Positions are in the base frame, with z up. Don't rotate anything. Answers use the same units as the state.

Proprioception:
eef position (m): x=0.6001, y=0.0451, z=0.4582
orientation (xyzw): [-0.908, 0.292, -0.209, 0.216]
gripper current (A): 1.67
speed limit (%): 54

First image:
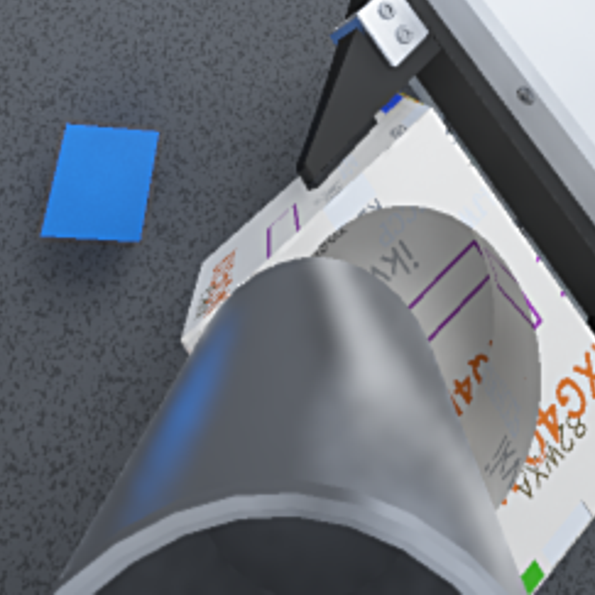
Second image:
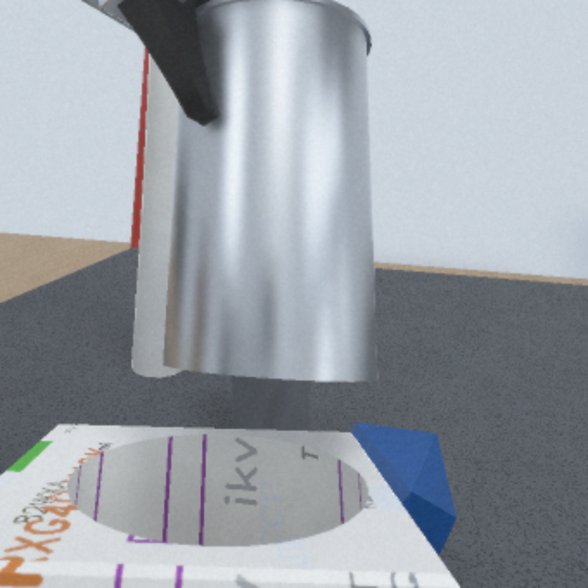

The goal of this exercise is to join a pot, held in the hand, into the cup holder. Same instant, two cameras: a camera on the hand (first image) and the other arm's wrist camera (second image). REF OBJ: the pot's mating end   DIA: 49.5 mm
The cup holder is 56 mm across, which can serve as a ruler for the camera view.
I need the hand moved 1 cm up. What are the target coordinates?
x=0.6001, y=0.0451, z=0.4682
